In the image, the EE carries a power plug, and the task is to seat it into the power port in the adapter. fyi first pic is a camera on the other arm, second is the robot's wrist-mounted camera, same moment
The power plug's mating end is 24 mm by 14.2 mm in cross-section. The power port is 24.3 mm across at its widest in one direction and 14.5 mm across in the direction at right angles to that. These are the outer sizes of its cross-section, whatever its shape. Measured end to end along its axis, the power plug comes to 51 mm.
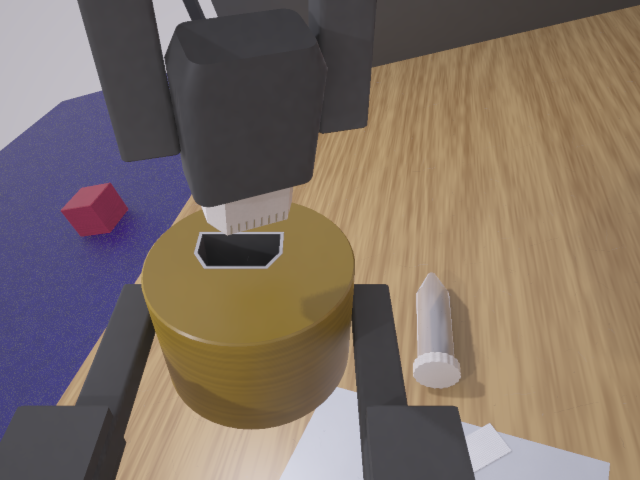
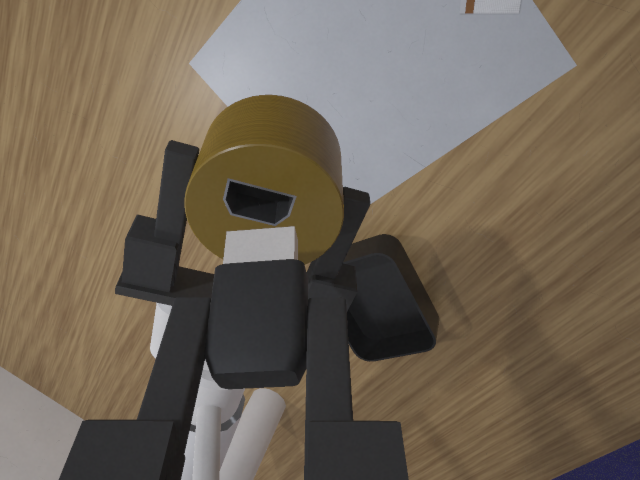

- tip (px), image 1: (249, 207)
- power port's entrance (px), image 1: (238, 249)
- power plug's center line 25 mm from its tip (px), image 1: (248, 139)
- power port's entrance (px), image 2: (257, 204)
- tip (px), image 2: (264, 240)
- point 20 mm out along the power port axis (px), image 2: (251, 238)
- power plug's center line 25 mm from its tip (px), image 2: (260, 302)
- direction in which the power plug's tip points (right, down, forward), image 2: [-0.01, -0.82, 0.57]
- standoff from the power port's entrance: 17.1 mm
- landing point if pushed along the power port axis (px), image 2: (268, 211)
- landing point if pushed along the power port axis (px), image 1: (254, 254)
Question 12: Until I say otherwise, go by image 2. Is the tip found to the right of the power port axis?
yes
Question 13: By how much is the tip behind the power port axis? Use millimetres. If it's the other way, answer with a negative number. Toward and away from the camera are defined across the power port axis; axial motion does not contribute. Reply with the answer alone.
2.6
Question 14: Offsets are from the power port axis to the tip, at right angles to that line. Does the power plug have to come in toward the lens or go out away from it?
in
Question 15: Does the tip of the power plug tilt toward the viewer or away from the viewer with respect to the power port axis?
toward
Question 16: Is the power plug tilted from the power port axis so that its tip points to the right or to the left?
left
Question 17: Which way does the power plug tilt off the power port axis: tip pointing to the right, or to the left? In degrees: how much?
4.0 degrees left
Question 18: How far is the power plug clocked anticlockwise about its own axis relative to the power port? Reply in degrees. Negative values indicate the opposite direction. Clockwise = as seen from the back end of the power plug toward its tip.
23.7
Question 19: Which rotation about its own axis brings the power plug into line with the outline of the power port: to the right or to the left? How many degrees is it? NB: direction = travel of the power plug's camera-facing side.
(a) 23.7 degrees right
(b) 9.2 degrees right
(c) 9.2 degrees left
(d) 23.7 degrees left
a
